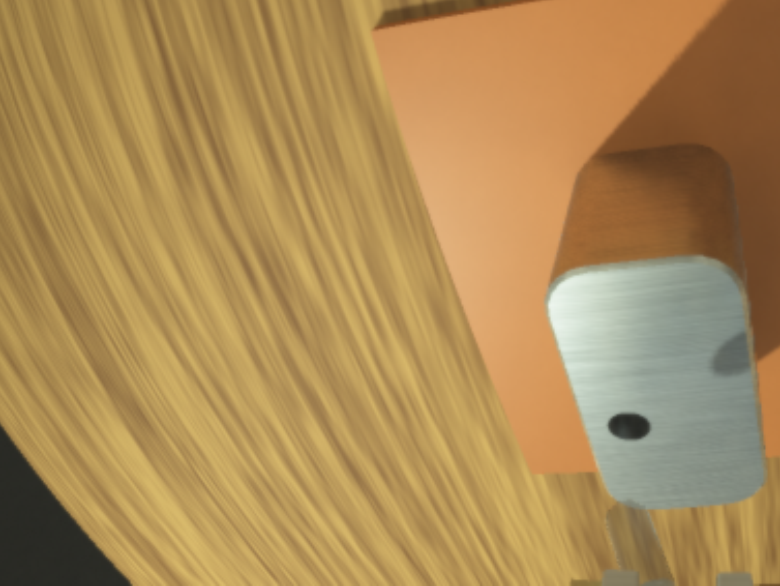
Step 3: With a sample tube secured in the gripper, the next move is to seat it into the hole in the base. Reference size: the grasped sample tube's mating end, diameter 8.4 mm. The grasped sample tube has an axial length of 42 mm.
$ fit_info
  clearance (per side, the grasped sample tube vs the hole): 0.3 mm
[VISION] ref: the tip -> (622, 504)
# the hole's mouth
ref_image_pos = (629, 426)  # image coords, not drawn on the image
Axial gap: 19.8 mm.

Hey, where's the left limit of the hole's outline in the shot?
(607, 424)

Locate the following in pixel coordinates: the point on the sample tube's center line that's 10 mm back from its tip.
(636, 545)

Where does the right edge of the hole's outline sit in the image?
(650, 428)

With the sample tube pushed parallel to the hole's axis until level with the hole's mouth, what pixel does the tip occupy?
(628, 429)

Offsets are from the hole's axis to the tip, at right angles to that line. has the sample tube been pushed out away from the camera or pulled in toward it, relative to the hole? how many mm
pushed out away from the camera, 1 mm

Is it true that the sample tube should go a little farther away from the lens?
No

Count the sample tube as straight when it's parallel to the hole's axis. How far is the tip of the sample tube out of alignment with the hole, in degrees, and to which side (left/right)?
18 degrees, left

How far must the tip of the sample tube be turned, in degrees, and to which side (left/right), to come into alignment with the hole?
18 degrees, right
